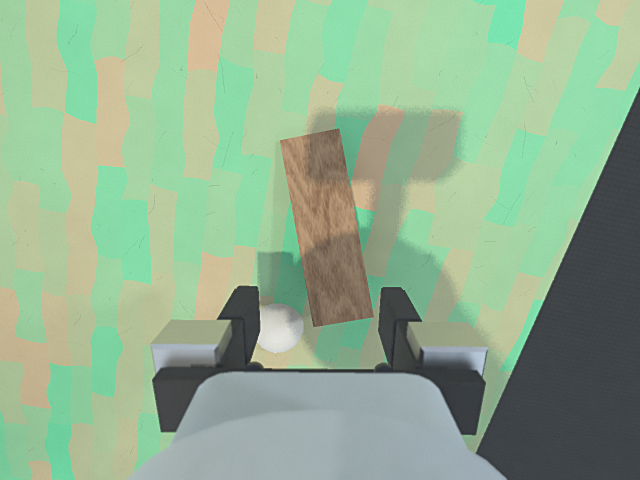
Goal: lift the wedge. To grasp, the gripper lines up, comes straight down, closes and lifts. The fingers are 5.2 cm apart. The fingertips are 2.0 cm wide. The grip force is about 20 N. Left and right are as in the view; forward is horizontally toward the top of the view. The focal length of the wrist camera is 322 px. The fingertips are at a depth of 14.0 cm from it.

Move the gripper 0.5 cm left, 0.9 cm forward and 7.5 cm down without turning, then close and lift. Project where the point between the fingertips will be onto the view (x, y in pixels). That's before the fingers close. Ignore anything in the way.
(312, 240)

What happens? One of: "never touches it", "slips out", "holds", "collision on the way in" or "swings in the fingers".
collision on the way in

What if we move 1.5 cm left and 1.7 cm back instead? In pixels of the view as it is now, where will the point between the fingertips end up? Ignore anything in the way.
(286, 344)

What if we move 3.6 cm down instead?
(319, 276)
